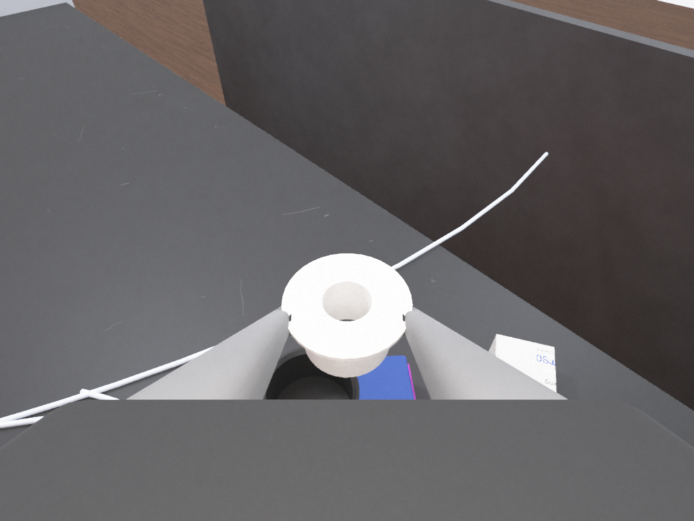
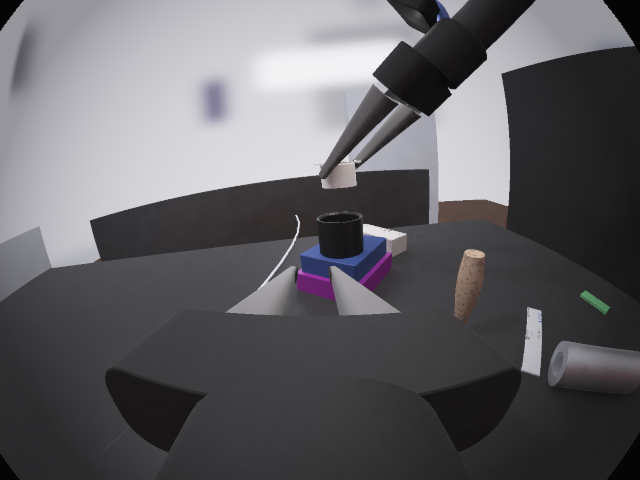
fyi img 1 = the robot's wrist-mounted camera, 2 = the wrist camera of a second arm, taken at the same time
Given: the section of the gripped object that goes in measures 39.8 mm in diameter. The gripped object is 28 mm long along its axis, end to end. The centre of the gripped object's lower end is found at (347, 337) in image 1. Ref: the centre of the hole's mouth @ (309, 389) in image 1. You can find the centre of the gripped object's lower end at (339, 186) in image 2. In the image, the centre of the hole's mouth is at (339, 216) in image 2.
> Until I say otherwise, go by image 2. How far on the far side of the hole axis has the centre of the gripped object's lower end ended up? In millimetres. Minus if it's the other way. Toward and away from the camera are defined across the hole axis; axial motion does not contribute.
+21.4
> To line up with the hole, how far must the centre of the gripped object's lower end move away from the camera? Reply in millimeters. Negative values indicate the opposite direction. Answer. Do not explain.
-21.4
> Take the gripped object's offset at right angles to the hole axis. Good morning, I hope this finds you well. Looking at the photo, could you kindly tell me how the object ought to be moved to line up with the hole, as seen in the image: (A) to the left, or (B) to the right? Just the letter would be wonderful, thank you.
A
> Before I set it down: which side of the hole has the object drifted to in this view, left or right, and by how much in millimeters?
Right, 2.5 millimeters
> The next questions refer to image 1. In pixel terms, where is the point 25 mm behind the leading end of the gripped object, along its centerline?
(347, 305)
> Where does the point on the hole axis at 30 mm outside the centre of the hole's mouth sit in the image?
(304, 359)
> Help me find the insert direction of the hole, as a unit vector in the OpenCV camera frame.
[0.00, 0.68, 0.74]
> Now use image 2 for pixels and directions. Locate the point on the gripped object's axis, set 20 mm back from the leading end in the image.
(337, 168)
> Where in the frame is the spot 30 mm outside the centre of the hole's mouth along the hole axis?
(337, 189)
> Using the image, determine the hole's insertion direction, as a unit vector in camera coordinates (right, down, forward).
[0.10, 0.94, 0.33]
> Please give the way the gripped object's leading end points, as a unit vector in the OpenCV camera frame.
[0.10, 0.94, 0.33]
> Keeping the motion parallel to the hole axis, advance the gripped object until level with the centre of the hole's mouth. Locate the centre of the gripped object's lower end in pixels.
(341, 212)
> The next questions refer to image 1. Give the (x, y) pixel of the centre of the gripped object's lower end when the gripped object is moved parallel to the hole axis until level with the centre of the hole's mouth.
(347, 371)
